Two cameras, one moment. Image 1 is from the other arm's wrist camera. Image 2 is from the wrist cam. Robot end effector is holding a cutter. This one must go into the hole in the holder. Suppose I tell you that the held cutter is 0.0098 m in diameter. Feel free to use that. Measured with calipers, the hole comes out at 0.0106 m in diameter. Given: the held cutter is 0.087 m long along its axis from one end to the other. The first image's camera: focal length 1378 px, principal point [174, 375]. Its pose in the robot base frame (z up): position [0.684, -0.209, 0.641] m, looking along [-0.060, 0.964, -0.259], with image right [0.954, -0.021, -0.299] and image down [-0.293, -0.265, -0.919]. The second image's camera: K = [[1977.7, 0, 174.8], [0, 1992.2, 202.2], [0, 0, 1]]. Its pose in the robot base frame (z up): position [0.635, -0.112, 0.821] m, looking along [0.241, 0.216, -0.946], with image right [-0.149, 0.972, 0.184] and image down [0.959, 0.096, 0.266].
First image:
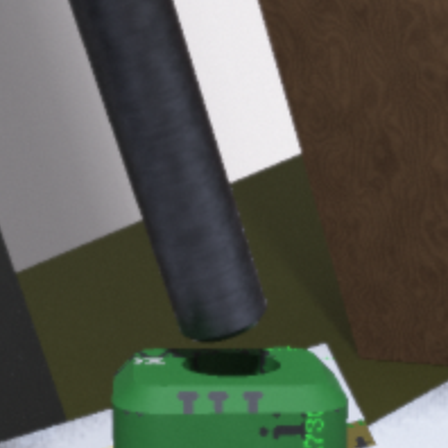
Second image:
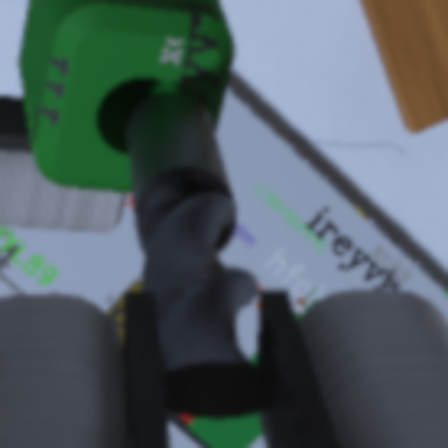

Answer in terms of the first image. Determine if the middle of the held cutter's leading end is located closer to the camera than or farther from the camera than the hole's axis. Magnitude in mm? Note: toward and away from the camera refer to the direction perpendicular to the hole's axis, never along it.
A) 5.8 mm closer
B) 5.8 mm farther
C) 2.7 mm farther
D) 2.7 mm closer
C

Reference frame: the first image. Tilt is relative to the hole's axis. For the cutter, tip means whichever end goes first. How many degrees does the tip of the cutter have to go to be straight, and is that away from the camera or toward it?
10.9°, toward the camera

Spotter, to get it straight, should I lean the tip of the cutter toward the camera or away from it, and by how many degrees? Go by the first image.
Toward the camera, 10.9°

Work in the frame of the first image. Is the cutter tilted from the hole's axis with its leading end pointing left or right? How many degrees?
right, 16.9°

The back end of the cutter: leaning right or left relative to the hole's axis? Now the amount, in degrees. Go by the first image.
left, 16.9°

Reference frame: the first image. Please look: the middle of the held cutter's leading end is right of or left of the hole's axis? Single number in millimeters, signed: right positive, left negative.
-0.6

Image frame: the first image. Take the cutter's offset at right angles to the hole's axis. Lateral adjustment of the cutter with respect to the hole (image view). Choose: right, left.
Right
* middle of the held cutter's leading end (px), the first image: [225, 325]
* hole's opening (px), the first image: [231, 364]
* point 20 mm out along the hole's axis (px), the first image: [232, 176]
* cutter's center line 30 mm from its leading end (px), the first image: [140, 59]
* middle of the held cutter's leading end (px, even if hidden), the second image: [170, 132]
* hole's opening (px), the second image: [141, 117]
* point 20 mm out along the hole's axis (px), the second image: [166, 212]
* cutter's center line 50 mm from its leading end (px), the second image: [192, 250]
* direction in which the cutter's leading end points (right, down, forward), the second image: [-0.04, -0.24, 0.97]
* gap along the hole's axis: 3.7 mm
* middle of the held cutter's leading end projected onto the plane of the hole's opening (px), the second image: [165, 115]
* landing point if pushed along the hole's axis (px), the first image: [225, 358]
